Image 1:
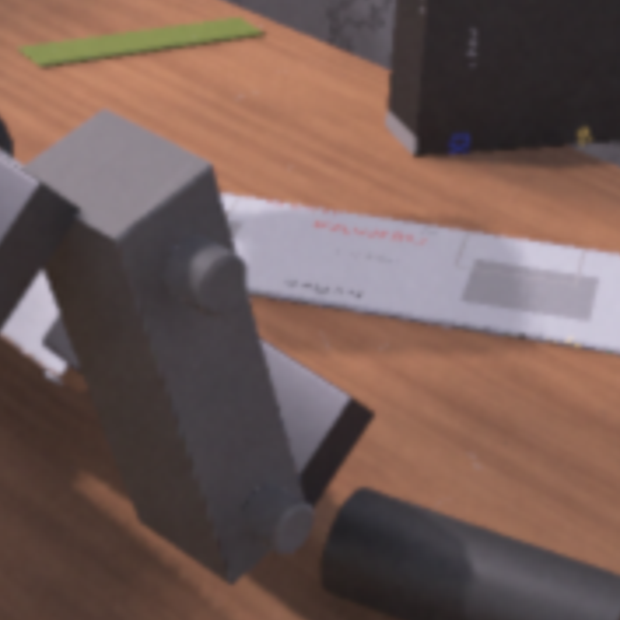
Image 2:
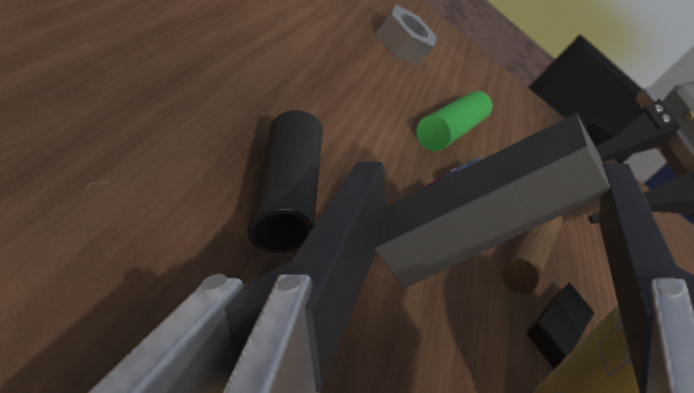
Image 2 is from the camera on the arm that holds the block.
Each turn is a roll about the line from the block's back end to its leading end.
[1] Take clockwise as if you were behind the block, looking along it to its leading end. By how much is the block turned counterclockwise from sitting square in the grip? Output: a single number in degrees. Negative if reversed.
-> 28
